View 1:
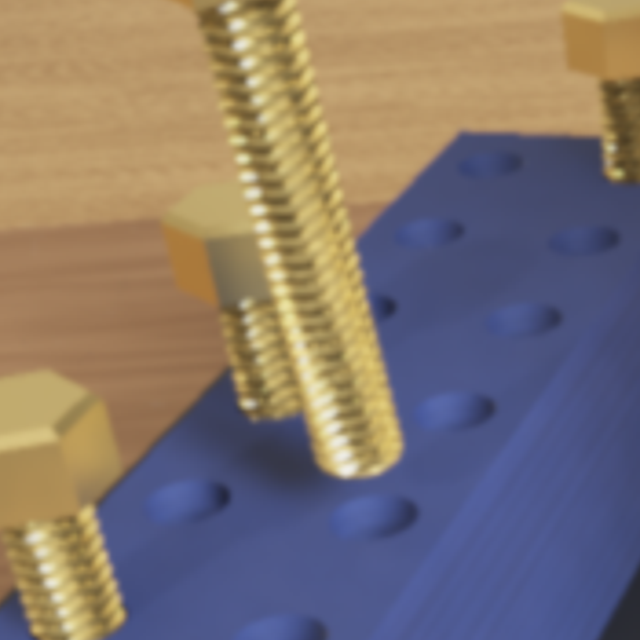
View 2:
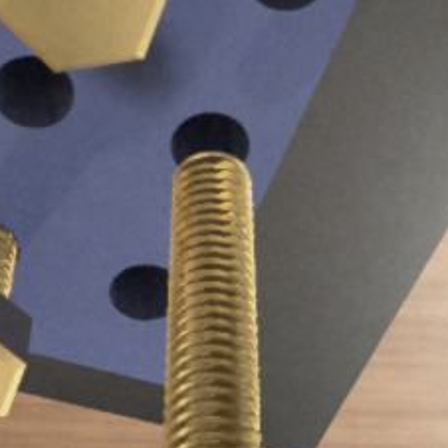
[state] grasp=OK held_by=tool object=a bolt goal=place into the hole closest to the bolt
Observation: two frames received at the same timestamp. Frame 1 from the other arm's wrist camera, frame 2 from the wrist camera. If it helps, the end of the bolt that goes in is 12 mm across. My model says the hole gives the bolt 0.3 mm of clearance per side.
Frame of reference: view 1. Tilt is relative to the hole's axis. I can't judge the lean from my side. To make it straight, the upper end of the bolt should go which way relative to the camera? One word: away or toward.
away
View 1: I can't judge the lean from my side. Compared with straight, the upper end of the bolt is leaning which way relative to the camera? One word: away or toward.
toward
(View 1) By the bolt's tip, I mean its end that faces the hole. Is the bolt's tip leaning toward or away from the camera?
It's leaning away from the camera.
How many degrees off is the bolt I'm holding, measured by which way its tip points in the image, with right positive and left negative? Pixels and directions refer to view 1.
3°
